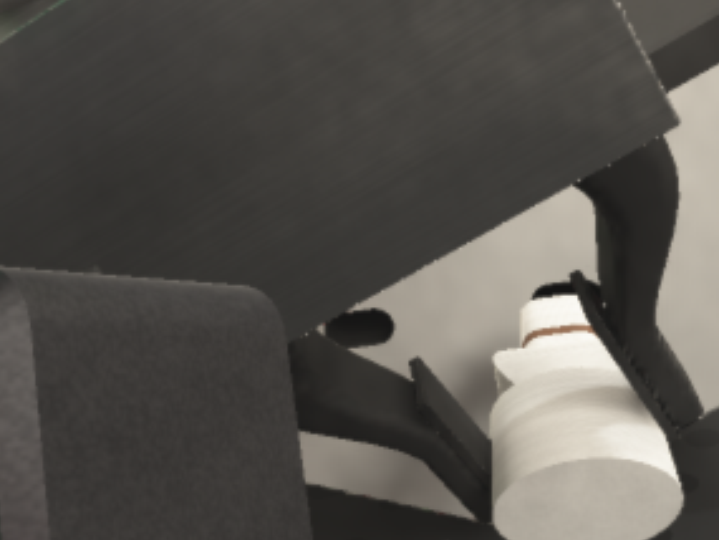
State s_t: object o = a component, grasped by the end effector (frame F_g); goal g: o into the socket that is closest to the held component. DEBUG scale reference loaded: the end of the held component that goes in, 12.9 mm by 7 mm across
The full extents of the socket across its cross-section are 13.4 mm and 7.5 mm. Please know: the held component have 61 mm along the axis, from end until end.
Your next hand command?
Shift the component 0.24 cm to the right and 0.26 cm away from the viewer. Then guide it straight in.
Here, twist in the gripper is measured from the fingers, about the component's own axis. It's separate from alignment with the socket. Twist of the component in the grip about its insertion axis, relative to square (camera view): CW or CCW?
CW
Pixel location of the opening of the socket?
(567, 300)
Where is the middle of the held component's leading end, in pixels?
(556, 314)
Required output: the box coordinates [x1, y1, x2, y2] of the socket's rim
[531, 279, 603, 320]
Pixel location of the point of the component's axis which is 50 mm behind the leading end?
(579, 460)
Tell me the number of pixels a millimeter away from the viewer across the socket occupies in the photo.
5.0
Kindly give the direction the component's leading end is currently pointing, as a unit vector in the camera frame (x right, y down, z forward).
[0.03, -0.32, 0.95]
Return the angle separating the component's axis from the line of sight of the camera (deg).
23 degrees
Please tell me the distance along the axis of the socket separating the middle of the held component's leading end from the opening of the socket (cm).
1.20 cm
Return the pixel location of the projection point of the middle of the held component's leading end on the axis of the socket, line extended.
(572, 325)
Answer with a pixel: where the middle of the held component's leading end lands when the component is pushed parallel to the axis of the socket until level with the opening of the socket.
(551, 289)
